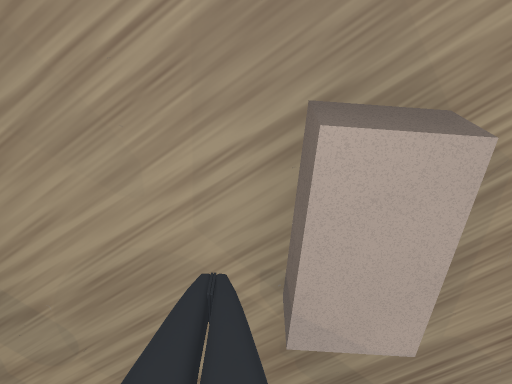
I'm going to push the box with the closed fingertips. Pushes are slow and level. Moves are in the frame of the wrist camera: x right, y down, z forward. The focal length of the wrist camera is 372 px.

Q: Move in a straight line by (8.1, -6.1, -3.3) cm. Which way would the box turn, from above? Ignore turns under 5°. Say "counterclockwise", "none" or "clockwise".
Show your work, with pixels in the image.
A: The push goes from (214, 287) to (420, 146).
In the image, it goes mostly right.
The center of mass is at (364, 235). Projected to the push's height, it's at (371, 250).
The push's line passes above the center of mass.
Pushing right, above the center of mass, turns it clockwise.
Answer: clockwise

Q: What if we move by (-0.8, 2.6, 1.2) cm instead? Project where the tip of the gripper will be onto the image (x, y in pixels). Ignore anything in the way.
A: (200, 333)

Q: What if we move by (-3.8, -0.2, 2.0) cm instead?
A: (145, 273)

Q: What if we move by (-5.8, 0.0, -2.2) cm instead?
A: (64, 301)
